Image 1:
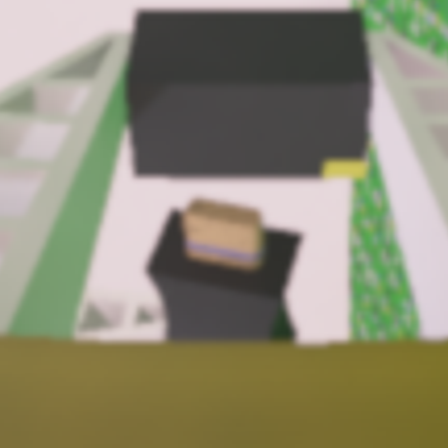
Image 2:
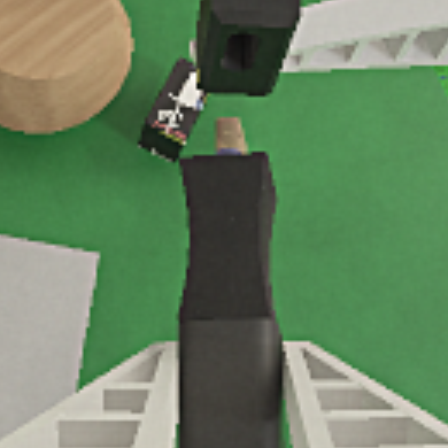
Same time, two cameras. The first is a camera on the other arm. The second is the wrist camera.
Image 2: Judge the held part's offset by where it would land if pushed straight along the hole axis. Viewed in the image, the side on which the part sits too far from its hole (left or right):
Left
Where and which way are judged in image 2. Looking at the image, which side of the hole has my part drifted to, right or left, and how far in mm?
Left, 2.0 mm
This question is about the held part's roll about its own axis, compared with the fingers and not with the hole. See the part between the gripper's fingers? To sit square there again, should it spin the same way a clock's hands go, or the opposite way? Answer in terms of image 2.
It should spin the same way as a clock's hands, by 7°.
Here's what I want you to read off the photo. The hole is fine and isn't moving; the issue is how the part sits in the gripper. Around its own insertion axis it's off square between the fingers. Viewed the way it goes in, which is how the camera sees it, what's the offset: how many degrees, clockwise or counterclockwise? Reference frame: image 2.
7 degrees counterclockwise
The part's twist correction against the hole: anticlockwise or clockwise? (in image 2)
The twist correction is clockwise.
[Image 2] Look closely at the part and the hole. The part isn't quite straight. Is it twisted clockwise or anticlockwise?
anticlockwise
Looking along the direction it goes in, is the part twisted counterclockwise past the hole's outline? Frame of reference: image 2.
Yes.
